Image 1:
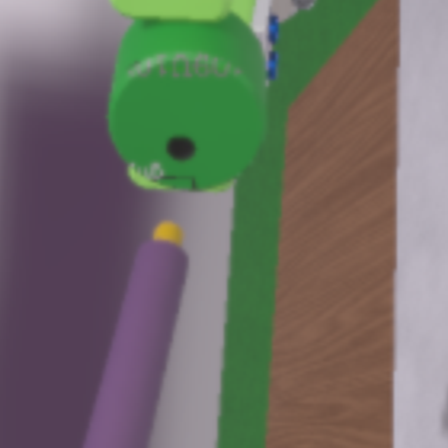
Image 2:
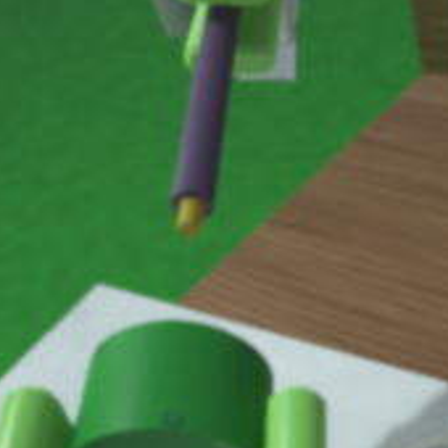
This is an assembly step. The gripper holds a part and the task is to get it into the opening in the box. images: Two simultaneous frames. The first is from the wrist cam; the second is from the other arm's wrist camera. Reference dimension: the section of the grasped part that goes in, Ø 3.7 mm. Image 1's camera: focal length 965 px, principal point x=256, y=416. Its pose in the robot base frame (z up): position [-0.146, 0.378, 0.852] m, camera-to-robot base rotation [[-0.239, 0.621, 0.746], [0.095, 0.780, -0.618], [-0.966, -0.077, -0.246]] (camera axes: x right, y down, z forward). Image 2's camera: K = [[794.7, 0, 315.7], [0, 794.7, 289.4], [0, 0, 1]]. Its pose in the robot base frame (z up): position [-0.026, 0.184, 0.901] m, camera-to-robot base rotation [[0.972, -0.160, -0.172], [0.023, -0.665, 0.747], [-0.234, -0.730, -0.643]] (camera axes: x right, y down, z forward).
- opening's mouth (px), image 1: x=180, y=148
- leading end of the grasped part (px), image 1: x=169, y=232
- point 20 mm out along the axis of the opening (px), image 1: x=173, y=233
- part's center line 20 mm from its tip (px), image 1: x=141, y=345
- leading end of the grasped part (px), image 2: x=189, y=230
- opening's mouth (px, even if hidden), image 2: x=209, y=369
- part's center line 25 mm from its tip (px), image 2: x=206, y=119
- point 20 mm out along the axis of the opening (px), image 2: x=222, y=260
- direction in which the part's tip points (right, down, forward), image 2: [-0.02, 0.80, -0.60]
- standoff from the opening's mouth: 26.6 mm
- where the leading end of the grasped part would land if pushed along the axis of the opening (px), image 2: x=166, y=369
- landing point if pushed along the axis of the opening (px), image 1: x=179, y=116
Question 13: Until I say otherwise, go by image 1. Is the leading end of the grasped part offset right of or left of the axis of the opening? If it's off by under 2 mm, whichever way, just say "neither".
neither
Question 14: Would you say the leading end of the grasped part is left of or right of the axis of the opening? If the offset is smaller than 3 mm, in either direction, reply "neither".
neither
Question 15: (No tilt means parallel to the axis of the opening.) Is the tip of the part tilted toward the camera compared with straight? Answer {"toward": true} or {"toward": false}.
{"toward": true}
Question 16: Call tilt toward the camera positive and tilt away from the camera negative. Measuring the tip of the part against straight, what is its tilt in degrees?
+2.1°
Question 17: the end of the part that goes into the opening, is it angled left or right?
right
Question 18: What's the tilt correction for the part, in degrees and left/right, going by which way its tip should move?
6.2° left
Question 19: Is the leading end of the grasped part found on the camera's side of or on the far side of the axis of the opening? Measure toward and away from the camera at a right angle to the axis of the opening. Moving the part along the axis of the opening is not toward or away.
camera's side
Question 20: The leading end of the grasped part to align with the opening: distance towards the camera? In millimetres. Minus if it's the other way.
-5.5
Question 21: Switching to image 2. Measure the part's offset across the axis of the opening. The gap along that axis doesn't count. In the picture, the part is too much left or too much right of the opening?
Too much left
